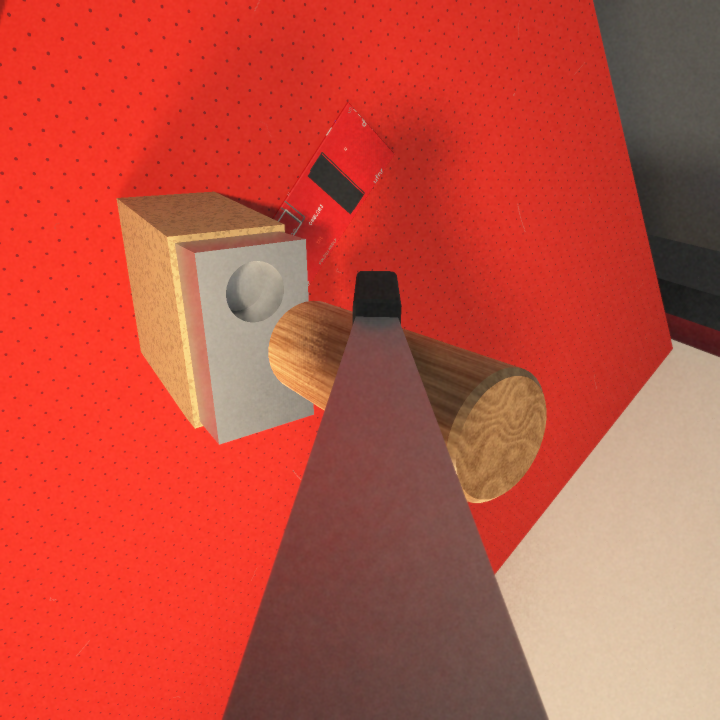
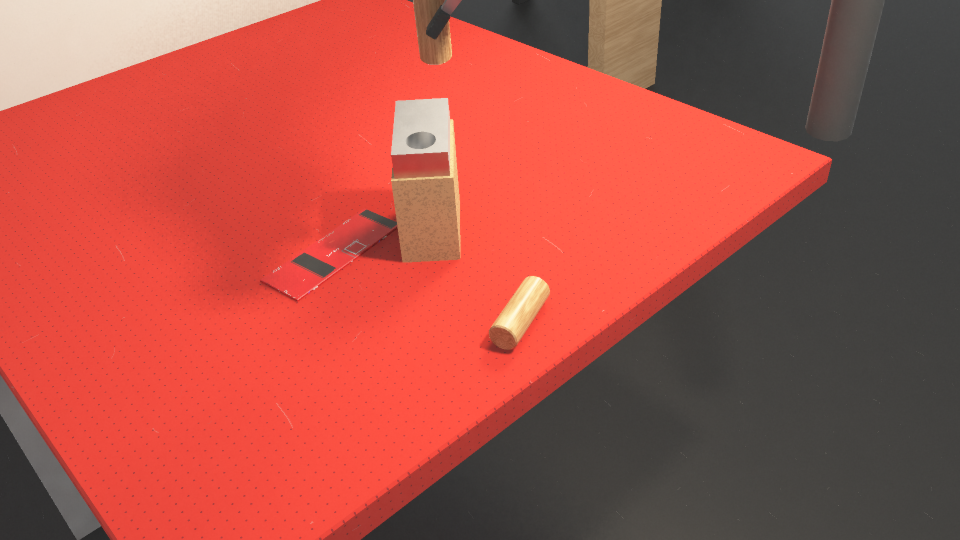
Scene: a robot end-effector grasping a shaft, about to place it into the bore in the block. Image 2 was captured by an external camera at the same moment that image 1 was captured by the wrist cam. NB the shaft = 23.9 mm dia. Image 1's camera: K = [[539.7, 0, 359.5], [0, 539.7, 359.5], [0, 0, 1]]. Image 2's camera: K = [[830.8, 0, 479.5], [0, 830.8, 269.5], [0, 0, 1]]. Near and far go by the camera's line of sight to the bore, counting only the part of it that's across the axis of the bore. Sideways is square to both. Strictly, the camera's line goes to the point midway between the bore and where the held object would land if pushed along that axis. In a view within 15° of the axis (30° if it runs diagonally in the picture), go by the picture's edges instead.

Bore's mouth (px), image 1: (255, 292)
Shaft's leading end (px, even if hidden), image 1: (308, 345)
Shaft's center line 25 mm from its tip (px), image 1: (363, 371)
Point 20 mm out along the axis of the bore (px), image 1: (278, 304)
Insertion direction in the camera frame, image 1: [-0.56, -0.32, 0.76]
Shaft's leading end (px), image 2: (436, 56)
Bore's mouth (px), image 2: (420, 140)
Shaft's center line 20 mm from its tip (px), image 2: (433, 32)
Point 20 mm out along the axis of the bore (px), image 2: (418, 119)
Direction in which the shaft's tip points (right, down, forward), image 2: [0.05, 0.68, 0.73]
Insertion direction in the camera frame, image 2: [0.05, 0.72, 0.69]
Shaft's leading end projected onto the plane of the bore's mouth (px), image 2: (444, 143)
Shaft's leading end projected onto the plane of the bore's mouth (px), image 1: (206, 283)
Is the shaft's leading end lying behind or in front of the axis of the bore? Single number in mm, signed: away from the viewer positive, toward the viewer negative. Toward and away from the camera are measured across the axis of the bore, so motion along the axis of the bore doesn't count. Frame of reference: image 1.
-19.2
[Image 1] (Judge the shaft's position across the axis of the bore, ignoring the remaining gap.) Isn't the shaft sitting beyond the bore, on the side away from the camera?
No
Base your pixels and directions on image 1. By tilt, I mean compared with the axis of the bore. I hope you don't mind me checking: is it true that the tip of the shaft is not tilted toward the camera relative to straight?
Yes
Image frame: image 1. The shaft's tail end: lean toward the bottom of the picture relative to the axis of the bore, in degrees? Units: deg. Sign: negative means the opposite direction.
-3
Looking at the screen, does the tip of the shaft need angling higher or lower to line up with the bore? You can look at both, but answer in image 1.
Higher
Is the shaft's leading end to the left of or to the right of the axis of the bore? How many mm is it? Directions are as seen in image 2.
18.6 mm right
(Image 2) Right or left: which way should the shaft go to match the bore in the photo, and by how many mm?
Left, 18.6 mm
